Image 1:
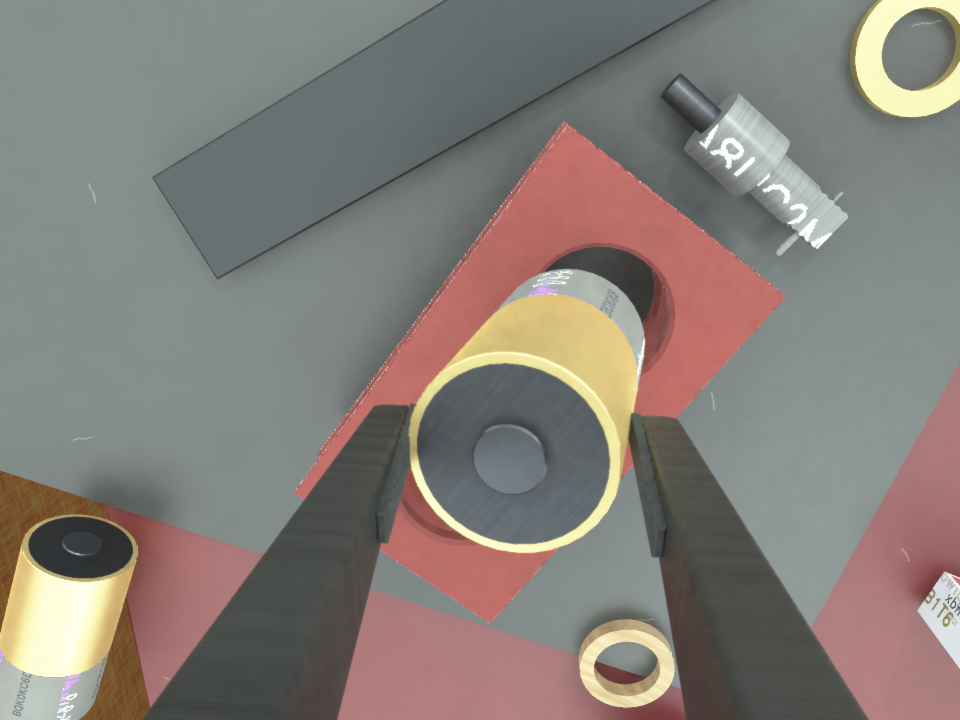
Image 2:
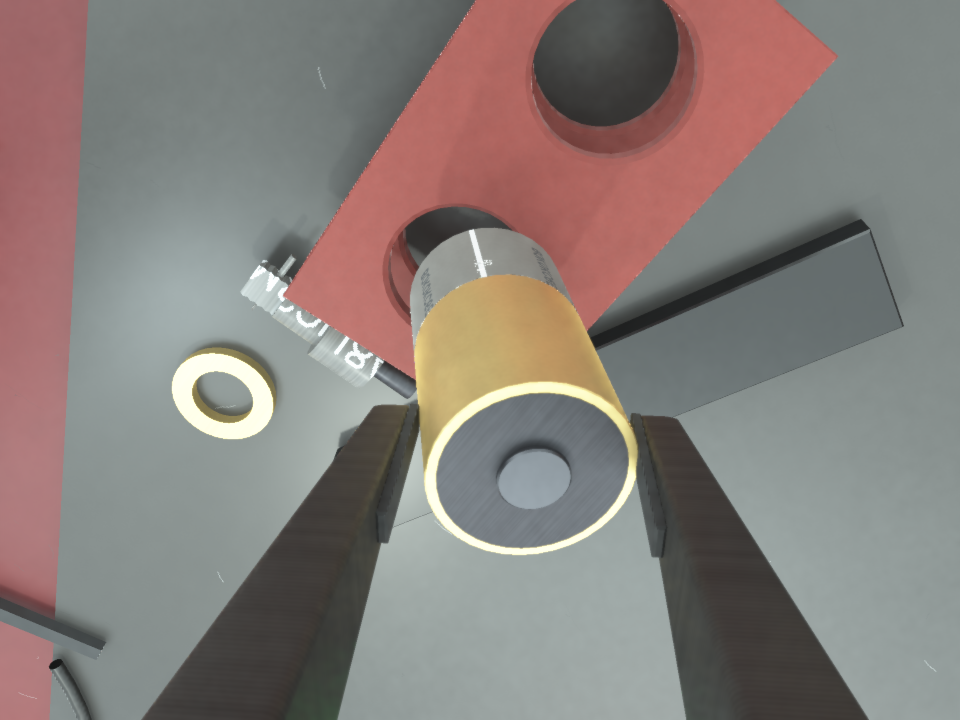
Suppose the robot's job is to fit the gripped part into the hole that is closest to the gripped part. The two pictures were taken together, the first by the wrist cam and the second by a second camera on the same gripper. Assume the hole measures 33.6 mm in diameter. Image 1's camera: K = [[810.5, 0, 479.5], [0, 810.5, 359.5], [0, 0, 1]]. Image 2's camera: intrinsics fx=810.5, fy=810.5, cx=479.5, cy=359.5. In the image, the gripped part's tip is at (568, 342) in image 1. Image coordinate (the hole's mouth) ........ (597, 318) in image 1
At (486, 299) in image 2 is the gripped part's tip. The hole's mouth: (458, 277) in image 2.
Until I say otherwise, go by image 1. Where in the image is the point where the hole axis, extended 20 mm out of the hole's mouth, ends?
(604, 343)

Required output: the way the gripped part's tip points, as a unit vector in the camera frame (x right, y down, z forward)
[0.24, -0.30, 0.92]

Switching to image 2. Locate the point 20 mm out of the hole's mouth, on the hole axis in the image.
(450, 316)

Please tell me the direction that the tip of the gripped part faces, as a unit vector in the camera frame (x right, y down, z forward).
[-0.11, -0.50, 0.86]

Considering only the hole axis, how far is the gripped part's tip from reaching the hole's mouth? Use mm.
14.6 mm

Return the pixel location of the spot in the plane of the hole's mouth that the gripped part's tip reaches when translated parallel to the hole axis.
(490, 271)

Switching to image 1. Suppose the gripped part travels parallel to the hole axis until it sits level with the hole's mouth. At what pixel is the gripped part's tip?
(566, 324)

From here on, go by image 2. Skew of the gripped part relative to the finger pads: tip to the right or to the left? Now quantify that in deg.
10° left

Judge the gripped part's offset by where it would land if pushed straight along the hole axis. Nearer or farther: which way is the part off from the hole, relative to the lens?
Nearer

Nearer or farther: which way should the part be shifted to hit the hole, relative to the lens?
Farther

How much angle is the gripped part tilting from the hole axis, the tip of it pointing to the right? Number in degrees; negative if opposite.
-10

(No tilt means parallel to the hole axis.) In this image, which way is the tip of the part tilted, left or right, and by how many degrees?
Left, 10 degrees

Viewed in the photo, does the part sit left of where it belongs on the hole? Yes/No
No

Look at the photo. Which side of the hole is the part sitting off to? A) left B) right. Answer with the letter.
B
